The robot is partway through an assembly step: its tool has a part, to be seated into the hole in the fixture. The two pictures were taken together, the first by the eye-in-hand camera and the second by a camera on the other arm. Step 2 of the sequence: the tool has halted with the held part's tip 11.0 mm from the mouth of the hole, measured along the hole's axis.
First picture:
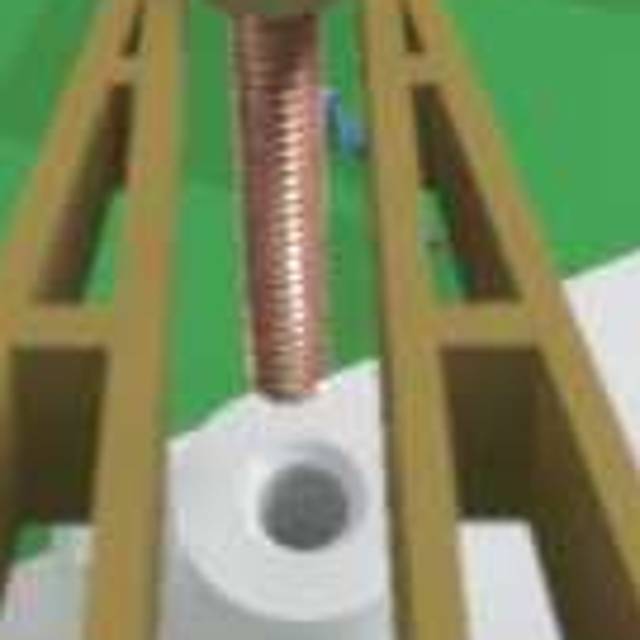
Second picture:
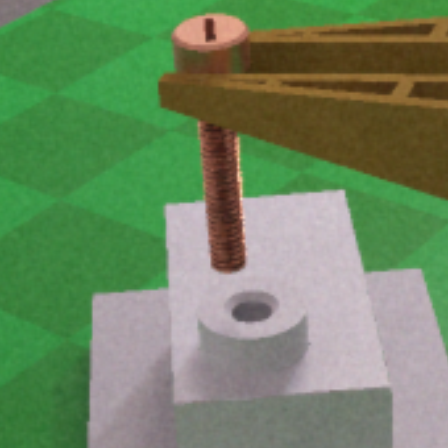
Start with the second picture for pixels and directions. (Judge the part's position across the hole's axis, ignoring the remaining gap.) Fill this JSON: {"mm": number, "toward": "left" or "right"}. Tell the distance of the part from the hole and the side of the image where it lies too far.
{"mm": 4.3, "toward": "left"}

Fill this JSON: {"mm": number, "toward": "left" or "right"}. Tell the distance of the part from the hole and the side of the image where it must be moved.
{"mm": 4.3, "toward": "right"}

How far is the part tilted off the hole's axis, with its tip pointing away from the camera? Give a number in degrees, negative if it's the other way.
1

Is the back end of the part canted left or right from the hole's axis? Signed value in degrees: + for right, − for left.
0

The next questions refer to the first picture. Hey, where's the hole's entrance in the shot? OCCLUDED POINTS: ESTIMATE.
(303, 495)

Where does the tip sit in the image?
(288, 371)

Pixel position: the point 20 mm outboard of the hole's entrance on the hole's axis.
(303, 337)

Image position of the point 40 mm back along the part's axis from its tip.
(276, 30)

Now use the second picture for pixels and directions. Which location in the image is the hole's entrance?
(251, 306)

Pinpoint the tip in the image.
(228, 264)

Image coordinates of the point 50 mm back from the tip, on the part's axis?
(211, 54)

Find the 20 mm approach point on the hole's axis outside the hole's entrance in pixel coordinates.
(246, 228)

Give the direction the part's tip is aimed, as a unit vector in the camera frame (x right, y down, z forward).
[0.10, 0.84, 0.54]

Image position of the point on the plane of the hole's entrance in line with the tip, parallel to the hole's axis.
(231, 306)

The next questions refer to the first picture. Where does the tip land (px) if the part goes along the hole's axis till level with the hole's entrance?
(288, 455)

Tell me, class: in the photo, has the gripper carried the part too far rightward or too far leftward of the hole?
It has carried it too far leftward.

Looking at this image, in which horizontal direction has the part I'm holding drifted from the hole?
To the left.

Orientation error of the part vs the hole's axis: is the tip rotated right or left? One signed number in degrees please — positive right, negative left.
1
